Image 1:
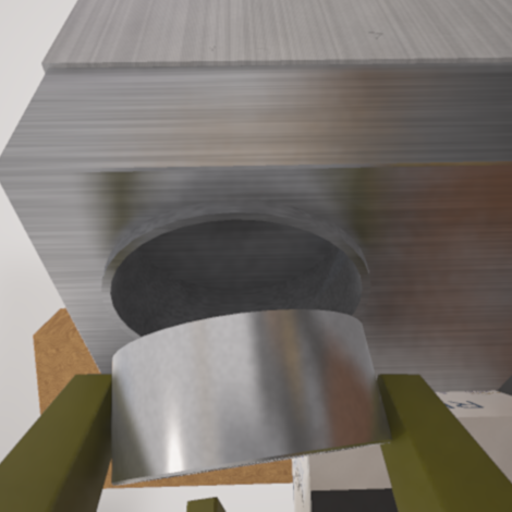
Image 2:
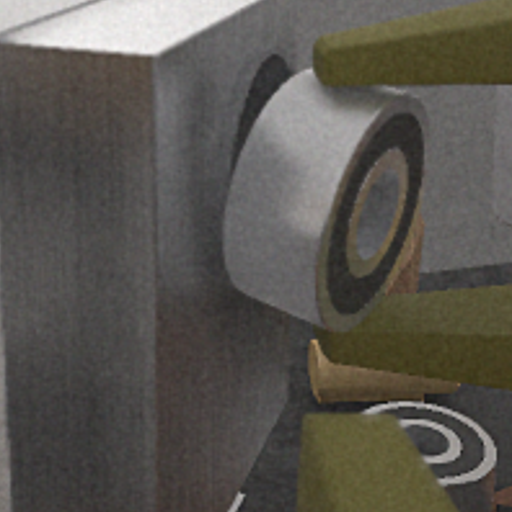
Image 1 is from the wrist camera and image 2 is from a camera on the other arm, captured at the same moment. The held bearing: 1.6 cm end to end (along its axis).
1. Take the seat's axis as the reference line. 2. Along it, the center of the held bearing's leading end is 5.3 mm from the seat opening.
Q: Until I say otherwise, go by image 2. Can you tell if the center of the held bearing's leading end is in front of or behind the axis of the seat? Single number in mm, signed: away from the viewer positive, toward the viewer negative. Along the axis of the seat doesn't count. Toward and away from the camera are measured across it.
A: -5

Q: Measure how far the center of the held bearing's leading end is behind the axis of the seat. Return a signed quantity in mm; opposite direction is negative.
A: -5

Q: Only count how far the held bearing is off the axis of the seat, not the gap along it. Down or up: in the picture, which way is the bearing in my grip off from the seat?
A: down

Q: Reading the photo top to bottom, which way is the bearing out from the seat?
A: Toward the bottom

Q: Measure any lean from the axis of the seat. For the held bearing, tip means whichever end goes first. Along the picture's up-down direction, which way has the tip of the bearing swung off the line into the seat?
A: Upward

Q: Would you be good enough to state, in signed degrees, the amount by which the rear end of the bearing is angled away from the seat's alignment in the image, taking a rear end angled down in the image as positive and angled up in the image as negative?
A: +10.8°

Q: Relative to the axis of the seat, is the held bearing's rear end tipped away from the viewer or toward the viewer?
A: toward

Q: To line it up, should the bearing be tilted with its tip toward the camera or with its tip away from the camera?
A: Tilt it 11.3° with its tip toward the camera.
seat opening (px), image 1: (237, 303)
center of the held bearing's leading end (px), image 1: (240, 350)
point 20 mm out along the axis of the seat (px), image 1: (238, 439)
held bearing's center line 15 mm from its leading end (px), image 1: (253, 457)
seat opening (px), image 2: (266, 167)
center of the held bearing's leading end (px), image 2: (289, 182)
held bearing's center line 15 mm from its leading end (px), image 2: (373, 212)
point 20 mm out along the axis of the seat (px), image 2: (386, 182)
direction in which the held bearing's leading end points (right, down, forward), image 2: [-0.78, -0.23, 0.58]
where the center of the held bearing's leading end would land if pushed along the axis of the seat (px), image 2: (257, 178)
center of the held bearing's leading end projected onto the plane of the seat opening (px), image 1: (239, 320)

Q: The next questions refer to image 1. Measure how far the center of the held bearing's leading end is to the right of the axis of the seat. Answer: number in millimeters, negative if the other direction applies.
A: 0
